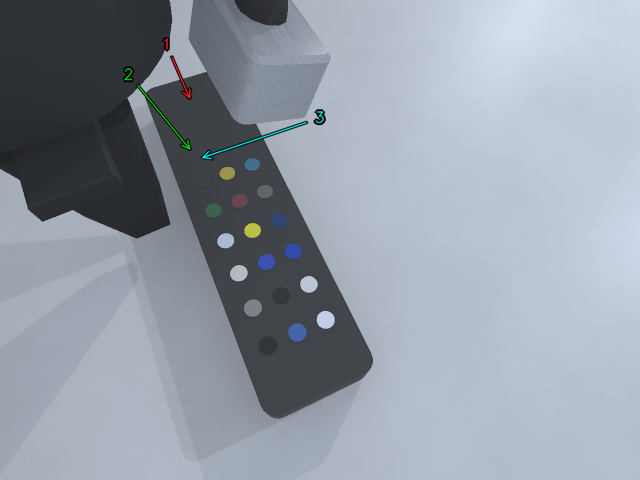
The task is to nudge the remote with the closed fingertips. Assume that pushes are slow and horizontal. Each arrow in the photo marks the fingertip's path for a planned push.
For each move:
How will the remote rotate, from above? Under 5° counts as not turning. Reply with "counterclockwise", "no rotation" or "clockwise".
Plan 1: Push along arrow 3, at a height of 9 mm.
counterclockwise
